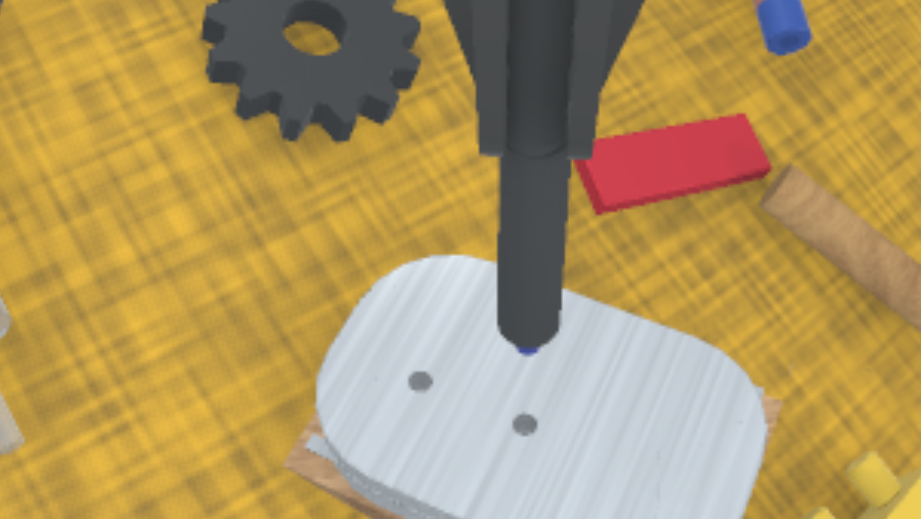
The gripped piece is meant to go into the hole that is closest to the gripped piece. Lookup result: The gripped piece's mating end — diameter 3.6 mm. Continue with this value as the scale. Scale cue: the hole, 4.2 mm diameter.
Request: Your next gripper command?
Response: It's lined up and straight, so push it straight in.

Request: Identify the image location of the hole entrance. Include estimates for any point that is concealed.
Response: (524, 424)

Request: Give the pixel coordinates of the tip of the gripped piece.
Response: (527, 345)

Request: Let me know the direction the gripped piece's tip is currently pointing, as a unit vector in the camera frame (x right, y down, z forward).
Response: [-0.06, 0.67, 0.74]

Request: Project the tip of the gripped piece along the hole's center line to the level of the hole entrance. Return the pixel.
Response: (524, 424)
